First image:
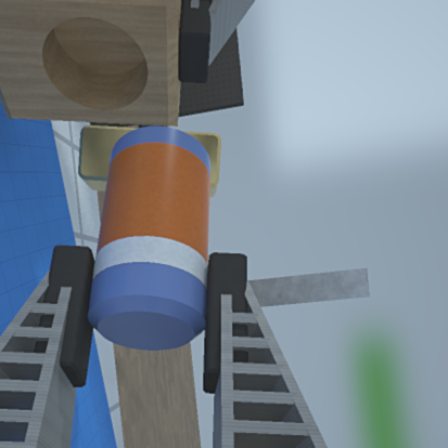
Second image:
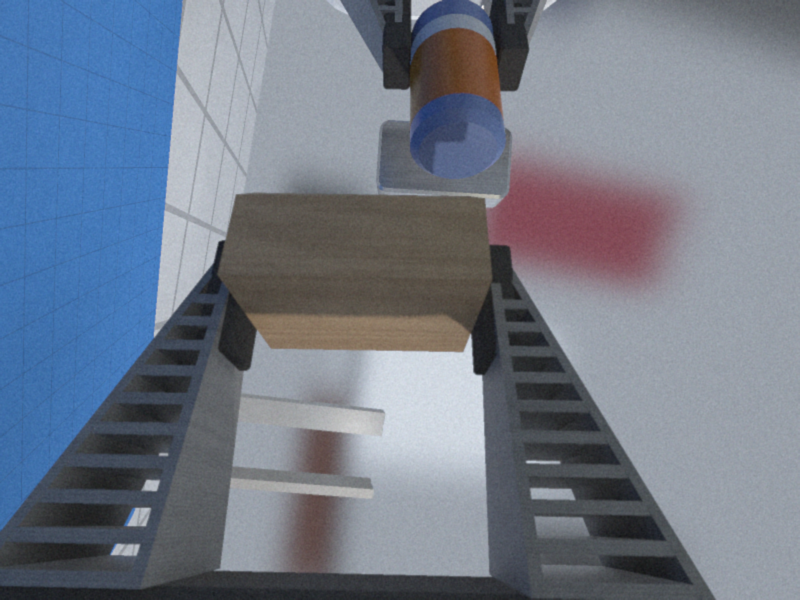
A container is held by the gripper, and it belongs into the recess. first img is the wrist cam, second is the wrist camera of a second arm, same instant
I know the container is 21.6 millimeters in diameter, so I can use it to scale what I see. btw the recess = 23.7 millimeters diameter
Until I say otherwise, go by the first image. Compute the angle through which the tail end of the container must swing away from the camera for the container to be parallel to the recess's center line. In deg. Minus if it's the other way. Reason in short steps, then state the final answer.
If it were straight, the container would be seen about 47° from end-on
It's seen about 47° from end-on
Its tail end leans 47 - 47 = 0°
So: 0
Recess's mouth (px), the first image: [95, 68]
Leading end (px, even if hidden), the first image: [161, 157]
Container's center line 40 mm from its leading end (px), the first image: [146, 323]
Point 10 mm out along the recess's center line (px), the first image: [90, 99]
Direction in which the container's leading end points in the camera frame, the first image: [0.04, -0.90, 0.43]
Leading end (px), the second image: [457, 152]
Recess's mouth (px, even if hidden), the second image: [383, 241]
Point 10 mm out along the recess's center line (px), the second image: [385, 204]
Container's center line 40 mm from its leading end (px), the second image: [451, 39]
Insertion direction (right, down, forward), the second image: [-0.02, 0.89, -0.45]
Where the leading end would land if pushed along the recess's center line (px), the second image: [461, 228]
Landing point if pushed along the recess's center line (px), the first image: [167, 91]
